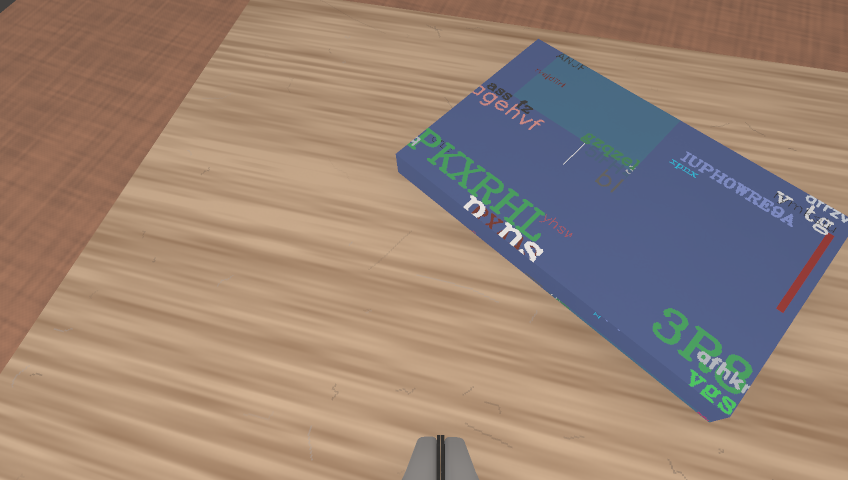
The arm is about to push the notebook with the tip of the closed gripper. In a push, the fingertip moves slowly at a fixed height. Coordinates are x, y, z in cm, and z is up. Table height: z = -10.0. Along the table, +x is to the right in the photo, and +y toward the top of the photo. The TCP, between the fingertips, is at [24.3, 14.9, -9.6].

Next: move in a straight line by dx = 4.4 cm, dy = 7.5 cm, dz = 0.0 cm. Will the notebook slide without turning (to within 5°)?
No.
